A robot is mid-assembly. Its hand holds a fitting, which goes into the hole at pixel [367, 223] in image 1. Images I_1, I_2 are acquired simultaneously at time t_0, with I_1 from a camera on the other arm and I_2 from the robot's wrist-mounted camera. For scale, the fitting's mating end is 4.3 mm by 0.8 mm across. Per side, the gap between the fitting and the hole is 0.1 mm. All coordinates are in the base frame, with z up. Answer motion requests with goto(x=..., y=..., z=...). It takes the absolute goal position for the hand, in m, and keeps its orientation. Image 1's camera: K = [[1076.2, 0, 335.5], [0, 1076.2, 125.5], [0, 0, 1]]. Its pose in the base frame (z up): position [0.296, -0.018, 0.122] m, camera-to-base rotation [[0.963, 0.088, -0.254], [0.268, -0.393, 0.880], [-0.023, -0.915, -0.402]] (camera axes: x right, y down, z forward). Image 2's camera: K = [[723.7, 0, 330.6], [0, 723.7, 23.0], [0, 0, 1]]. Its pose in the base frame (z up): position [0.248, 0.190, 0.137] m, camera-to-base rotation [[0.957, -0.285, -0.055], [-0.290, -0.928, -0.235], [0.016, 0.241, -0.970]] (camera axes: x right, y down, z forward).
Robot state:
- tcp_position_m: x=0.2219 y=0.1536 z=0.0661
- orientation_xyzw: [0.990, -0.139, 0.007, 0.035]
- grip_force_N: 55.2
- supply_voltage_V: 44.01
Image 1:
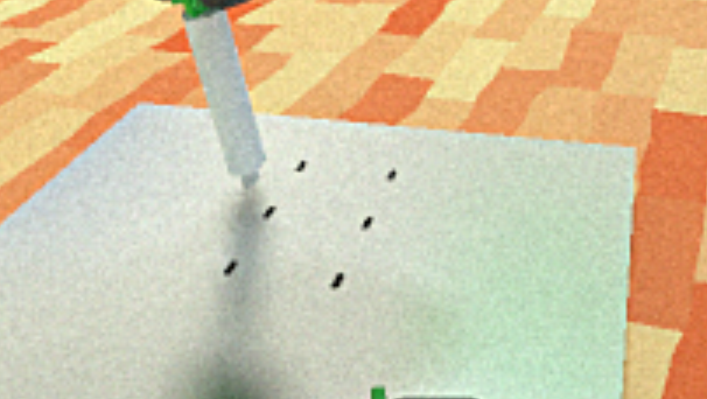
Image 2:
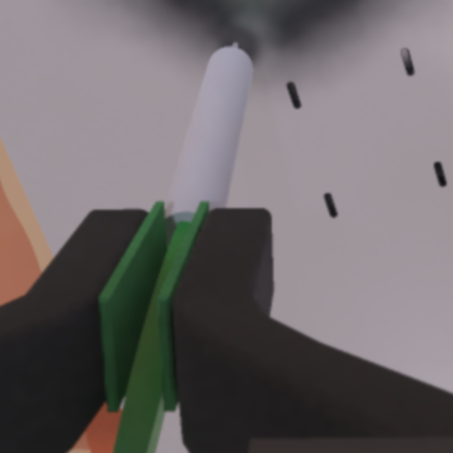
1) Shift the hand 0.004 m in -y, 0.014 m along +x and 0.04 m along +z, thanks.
goto(x=0.2359, y=0.1496, z=0.1061)

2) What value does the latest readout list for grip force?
55.2 N
